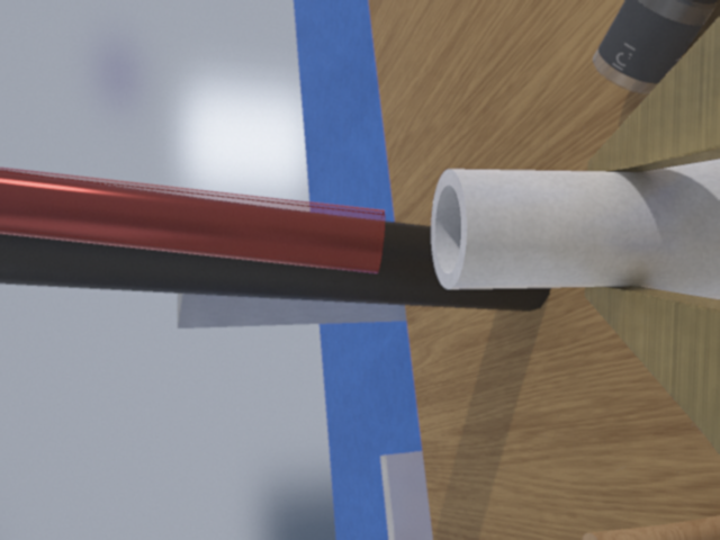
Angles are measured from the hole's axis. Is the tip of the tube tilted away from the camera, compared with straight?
No

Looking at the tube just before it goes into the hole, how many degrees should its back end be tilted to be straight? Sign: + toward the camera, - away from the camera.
+6°

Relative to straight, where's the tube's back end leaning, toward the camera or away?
It's leaning away from the camera.

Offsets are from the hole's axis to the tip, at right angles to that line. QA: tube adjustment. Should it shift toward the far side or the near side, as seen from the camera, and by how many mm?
Near side, 3.6 mm

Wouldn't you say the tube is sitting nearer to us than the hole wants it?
No

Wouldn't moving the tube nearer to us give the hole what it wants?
Yes

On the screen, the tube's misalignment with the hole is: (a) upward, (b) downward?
(b) downward

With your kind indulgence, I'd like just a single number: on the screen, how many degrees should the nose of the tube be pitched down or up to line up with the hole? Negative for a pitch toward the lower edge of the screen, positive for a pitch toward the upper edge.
+6°
